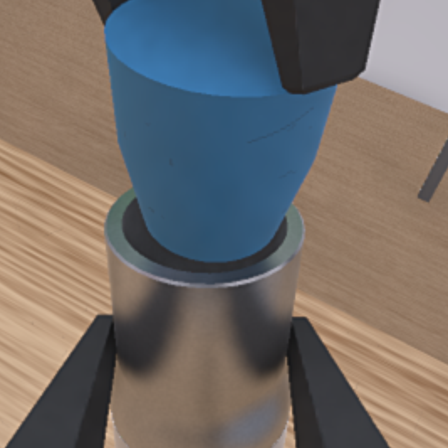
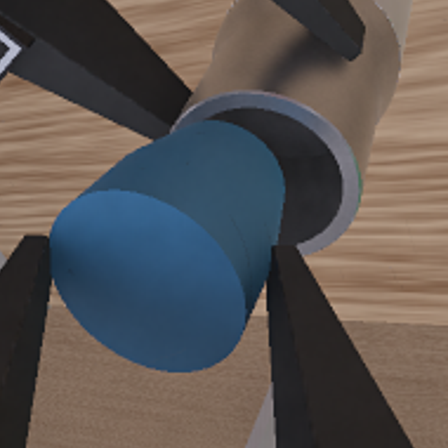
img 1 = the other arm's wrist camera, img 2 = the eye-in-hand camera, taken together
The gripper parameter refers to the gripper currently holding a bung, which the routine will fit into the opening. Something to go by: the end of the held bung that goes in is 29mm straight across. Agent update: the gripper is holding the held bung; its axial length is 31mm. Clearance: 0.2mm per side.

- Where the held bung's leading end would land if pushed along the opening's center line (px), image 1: [210, 240]
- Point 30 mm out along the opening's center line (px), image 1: [209, 50]

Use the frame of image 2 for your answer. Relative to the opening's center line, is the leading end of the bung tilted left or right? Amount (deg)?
Right, 7°

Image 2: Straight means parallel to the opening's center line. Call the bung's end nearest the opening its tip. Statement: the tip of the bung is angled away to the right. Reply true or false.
true
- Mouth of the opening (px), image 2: [258, 181]

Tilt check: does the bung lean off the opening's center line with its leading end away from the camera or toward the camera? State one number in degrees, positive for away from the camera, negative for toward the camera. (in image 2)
1

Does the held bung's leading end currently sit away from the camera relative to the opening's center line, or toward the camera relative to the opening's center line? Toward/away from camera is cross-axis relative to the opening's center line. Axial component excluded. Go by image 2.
Toward

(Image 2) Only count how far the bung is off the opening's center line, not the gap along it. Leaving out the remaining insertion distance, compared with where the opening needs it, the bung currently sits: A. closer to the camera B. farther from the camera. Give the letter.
A
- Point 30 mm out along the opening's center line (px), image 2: [213, 296]
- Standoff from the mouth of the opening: 5.4 mm
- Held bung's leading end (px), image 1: [211, 213]
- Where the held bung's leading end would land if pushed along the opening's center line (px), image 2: [230, 161]
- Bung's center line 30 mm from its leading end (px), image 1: [226, 37]
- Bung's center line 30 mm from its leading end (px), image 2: [143, 283]
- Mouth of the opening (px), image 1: [205, 219]
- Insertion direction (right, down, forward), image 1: [-0.03, 0.79, 0.61]
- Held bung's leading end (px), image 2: [222, 178]

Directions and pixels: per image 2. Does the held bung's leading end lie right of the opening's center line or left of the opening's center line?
Left
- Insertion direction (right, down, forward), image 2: [0.29, -0.51, 0.81]
